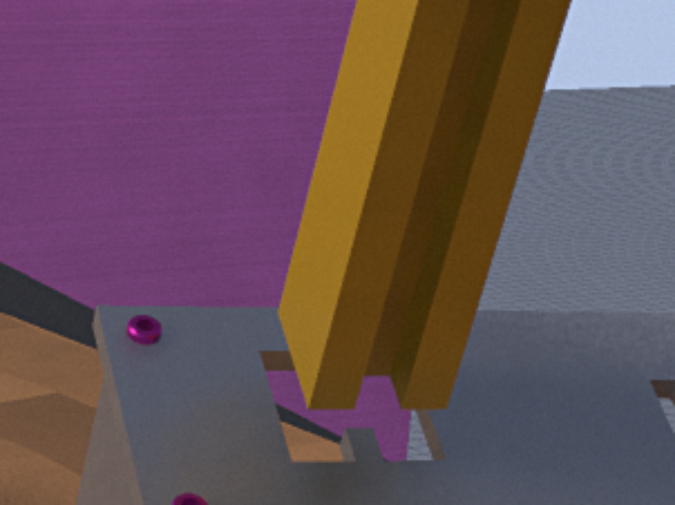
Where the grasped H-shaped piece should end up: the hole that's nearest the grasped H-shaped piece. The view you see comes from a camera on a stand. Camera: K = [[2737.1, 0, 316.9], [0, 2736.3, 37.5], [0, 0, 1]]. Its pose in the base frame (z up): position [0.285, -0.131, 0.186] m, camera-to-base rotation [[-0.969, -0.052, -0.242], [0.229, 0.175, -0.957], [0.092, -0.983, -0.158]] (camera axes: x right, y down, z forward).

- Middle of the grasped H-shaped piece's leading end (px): (359, 367)
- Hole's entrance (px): (351, 404)
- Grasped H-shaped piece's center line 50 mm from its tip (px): (446, 56)
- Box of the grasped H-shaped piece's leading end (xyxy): [289, 325, 430, 410]
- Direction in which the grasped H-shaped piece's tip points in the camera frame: [-0.20, 0.81, 0.55]
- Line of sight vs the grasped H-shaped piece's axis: 50.3 degrees
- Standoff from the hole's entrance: 7.1 mm
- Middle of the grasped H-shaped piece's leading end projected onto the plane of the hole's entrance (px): (347, 407)
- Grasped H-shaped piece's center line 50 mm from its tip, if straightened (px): (448, 56)

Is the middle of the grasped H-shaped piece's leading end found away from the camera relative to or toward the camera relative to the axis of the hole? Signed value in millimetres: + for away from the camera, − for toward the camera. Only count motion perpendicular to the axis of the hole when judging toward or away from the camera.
-0.6

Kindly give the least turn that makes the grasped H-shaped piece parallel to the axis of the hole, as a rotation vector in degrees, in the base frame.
[0, 0, 0]

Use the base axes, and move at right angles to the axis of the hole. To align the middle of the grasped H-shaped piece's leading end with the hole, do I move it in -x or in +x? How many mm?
-x, 0.6 mm

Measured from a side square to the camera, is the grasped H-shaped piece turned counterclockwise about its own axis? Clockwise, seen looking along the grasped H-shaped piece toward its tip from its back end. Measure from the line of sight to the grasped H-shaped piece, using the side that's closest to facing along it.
Yes

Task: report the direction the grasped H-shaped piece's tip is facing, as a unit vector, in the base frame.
[0.02, -0.43, -0.90]

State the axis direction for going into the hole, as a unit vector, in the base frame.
[0.02, -0.43, -0.90]
